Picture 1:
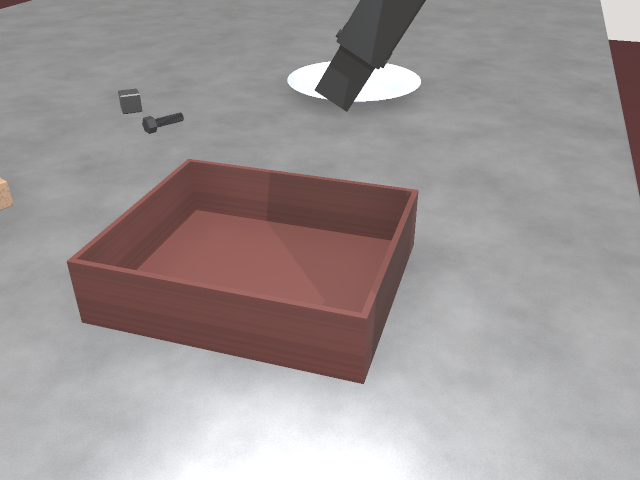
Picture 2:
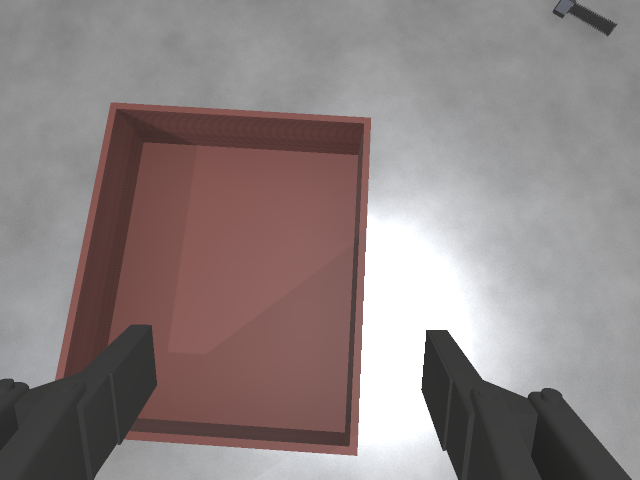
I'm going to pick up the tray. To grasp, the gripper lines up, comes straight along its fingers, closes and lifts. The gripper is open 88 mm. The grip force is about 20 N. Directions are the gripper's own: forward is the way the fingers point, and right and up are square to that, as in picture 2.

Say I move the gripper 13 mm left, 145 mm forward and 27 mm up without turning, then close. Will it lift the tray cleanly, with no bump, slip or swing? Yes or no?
No

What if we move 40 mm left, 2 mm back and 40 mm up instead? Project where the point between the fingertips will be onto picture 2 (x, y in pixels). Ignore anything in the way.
(153, 238)

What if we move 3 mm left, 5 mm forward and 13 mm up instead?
(281, 314)

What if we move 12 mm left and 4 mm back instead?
(249, 363)

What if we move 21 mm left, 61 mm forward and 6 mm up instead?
(253, 275)

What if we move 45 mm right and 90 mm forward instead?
(388, 269)

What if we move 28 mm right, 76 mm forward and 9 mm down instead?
(357, 295)
